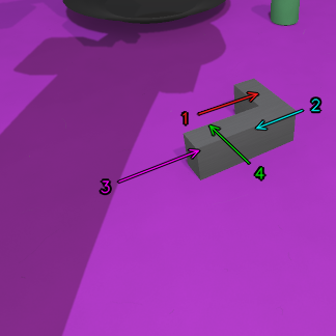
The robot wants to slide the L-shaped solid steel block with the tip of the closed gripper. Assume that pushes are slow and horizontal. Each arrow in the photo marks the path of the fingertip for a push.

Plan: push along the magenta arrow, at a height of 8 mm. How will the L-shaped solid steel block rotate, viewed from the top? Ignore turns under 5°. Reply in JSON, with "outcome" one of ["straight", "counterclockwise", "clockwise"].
{"outcome": "straight"}
